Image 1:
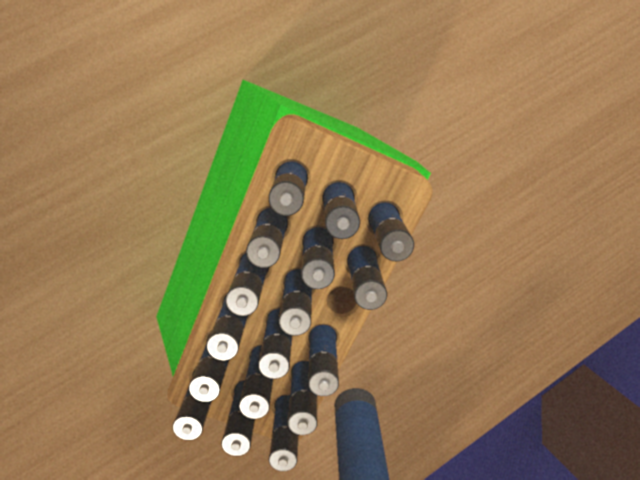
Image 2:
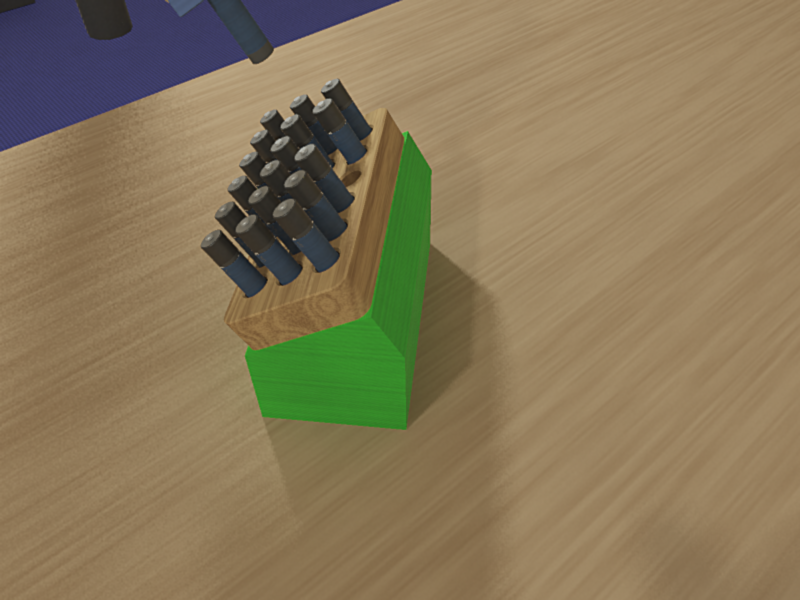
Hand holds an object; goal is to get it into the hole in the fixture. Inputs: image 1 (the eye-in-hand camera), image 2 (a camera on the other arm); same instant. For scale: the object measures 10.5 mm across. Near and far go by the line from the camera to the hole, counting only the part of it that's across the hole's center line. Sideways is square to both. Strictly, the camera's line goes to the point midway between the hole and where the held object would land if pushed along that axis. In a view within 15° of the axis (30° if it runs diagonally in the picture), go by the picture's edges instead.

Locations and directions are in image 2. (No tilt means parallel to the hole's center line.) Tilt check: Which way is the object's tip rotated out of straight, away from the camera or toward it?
The tip is rotated 3° away from the camera.

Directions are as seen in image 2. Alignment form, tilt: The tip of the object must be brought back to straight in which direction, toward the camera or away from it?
The tip must be brought back 3° toward the camera.

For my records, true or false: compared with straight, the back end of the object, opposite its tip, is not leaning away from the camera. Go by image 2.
True

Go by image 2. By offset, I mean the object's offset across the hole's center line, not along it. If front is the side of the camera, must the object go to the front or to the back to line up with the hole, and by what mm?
To the front, 3.5 mm.
